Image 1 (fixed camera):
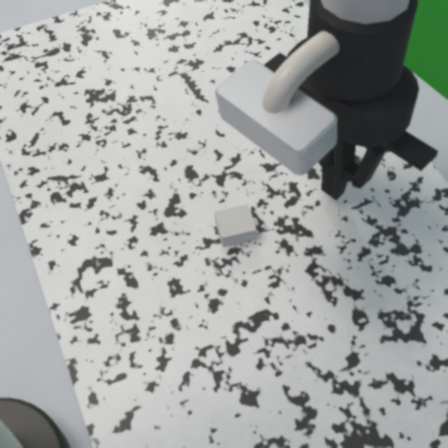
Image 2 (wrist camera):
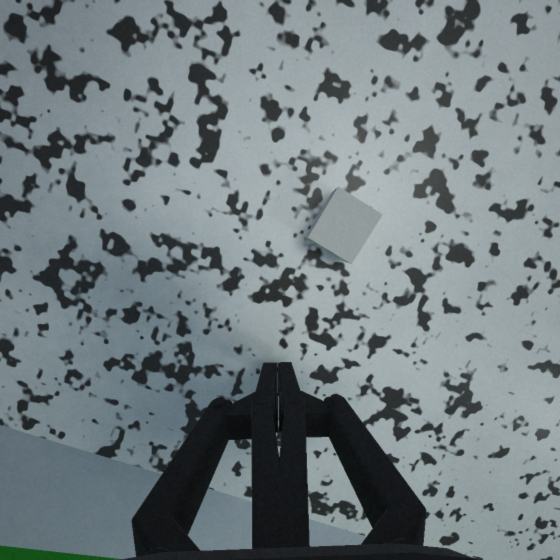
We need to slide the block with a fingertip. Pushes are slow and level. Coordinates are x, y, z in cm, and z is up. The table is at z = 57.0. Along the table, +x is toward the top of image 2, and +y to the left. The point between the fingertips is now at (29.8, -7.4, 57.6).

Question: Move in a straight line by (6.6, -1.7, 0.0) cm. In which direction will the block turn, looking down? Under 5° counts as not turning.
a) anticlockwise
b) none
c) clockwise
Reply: c
